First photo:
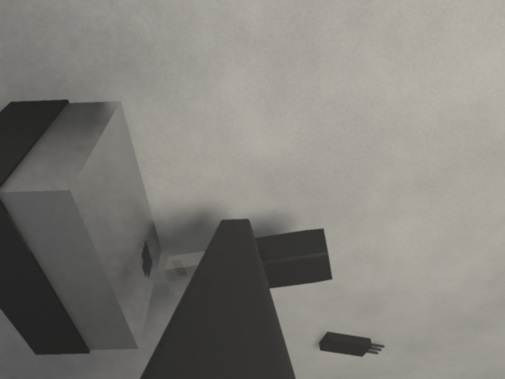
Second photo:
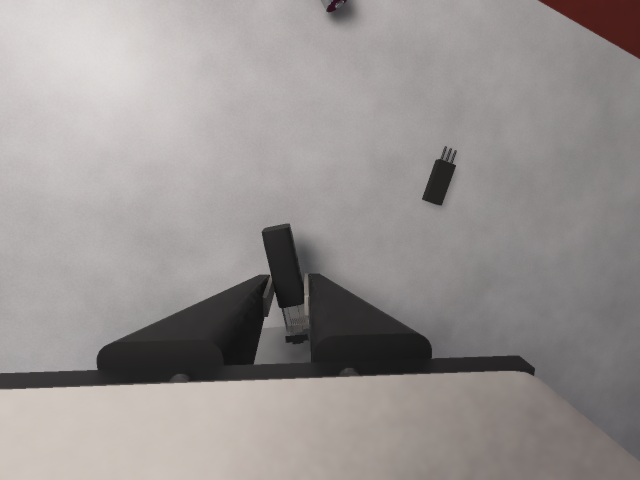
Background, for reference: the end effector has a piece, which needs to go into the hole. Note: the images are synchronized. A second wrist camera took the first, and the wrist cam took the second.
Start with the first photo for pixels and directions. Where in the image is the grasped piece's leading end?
(171, 275)
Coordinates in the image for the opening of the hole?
(147, 259)
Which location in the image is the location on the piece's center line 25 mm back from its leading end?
(241, 265)
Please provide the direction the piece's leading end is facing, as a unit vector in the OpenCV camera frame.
[-0.97, 0.17, 0.15]
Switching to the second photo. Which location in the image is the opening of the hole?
(297, 338)
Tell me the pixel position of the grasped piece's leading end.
(298, 327)
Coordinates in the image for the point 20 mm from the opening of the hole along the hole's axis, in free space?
(296, 303)
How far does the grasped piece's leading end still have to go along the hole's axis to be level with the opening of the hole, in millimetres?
10 mm
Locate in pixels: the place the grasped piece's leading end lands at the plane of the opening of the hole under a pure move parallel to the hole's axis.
(298, 345)
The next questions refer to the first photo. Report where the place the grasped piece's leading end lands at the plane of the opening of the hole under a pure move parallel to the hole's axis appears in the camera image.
(142, 276)
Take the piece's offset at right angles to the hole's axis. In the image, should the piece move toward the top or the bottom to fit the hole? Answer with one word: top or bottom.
top
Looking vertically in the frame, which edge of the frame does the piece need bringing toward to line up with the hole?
The top edge
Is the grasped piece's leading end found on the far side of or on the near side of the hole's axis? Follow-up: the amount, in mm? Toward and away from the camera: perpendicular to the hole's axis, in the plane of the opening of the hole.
5 mm to the near side
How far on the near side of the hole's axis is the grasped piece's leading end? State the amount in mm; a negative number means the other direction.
+5
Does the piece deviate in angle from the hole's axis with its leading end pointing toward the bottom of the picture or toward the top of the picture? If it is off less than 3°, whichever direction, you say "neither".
down
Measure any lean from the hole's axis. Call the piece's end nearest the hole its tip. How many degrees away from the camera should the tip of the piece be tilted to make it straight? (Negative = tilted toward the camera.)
-9°
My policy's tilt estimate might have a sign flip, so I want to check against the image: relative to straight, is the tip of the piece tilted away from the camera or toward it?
The tip is tilted away from the camera.
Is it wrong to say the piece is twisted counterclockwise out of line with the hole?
Yes
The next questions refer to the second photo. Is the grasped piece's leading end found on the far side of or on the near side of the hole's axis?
near side
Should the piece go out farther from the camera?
Yes
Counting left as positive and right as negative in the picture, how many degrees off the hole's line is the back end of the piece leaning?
10°
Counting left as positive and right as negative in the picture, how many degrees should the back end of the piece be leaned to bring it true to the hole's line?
-10°
